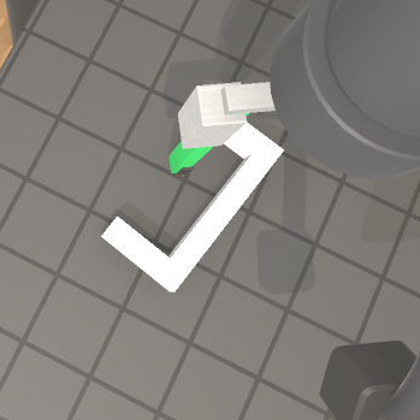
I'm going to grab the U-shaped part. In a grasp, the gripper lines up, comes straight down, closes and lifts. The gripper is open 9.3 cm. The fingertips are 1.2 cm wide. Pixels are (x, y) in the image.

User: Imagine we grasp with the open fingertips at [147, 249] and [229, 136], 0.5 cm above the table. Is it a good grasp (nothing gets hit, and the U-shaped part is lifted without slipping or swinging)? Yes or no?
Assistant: No
